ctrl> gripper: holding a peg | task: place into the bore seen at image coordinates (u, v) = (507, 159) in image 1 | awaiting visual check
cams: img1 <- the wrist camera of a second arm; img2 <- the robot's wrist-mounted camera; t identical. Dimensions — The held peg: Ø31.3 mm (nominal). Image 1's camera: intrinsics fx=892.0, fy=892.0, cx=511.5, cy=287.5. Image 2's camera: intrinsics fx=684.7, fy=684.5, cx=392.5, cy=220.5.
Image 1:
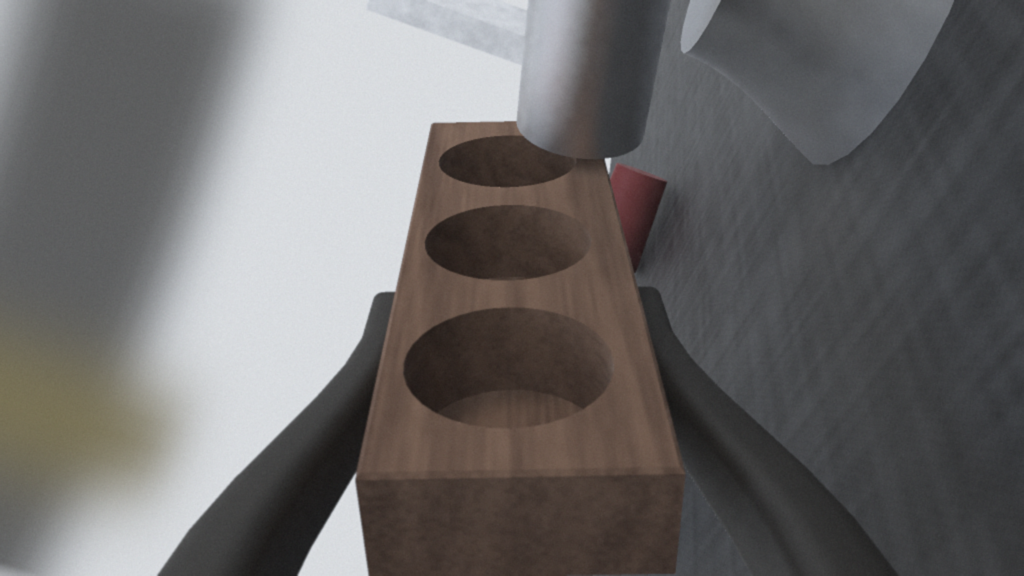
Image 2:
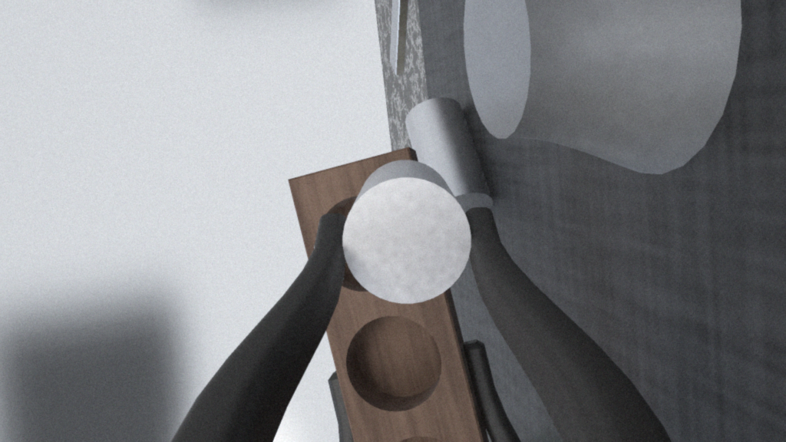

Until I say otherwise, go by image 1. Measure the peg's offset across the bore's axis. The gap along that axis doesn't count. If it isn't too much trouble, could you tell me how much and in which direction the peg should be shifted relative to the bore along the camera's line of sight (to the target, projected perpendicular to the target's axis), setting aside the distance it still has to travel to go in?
9.0 mm toward the camera
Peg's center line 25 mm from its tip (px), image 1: [594, 27]
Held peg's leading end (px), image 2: [405, 207]
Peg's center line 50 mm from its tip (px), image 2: [406, 234]

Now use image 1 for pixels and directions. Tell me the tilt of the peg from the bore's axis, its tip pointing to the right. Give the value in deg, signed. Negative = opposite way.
-6

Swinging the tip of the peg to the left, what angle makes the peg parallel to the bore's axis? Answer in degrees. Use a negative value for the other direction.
-6
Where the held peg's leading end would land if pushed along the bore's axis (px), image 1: [579, 145]

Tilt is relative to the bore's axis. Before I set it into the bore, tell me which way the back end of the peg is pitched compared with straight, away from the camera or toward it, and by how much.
Toward the camera by 9°

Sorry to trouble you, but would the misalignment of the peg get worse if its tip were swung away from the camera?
Yes
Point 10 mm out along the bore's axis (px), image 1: [506, 119]
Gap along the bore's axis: 5.0 mm
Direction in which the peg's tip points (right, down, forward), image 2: [0.01, -0.16, 0.99]
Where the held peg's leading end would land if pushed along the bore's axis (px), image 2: [407, 207]
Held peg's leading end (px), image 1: [580, 126]
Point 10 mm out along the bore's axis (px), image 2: [357, 245]
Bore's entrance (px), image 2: [363, 243]

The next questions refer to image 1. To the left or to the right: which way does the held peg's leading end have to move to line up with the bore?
Left

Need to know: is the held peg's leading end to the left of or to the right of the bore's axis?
Right
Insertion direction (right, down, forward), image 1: [0.02, 0.87, 0.50]
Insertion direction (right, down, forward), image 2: [0.15, -0.04, 0.99]
